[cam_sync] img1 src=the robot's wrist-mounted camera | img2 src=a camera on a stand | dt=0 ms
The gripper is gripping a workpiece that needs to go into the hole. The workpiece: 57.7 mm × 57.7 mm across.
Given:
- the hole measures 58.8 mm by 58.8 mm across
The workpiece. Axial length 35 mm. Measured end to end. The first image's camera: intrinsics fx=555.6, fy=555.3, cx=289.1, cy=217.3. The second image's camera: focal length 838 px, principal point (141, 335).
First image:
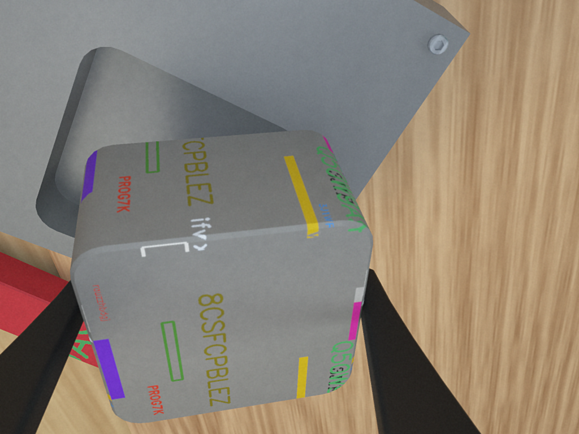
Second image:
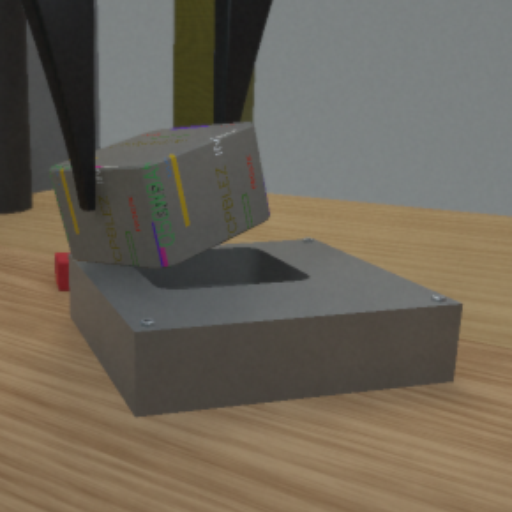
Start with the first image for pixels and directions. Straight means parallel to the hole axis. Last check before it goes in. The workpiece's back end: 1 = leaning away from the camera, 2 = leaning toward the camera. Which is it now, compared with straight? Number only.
1

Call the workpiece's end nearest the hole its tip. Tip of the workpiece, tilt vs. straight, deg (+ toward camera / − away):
3°

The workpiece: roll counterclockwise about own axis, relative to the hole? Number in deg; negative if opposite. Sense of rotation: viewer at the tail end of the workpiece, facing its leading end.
27

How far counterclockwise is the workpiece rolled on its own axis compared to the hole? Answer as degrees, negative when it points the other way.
27

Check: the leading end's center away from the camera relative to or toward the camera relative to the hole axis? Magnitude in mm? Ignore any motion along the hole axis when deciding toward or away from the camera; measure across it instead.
away, 2.3 mm

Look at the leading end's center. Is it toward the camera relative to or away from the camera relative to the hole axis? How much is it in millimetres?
away, 2.3 mm

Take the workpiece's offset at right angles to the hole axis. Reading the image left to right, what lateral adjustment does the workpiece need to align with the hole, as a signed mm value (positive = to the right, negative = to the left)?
-17.0 mm

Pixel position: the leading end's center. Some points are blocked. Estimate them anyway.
(217, 230)

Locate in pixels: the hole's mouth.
(163, 182)

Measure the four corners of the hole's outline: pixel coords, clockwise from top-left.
(89, 34), (310, 141), (219, 293), (29, 220)

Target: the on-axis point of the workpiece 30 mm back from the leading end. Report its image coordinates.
(230, 318)

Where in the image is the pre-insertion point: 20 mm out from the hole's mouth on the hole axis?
(148, 223)

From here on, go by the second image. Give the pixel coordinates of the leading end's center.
(170, 238)

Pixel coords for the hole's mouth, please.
(212, 266)

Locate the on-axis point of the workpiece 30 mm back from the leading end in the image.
(152, 159)

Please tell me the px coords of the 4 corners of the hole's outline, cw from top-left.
(119, 254), (254, 246), (317, 279), (160, 291)

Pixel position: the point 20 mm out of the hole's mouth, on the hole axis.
(213, 214)

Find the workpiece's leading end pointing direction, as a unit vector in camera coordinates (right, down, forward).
[0.22, 0.91, 0.35]

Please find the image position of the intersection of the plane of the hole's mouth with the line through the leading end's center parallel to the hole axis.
(169, 269)

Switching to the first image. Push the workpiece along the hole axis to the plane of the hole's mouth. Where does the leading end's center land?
(221, 206)

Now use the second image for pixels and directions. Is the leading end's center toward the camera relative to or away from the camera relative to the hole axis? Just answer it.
toward

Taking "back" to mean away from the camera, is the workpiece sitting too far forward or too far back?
too far forward
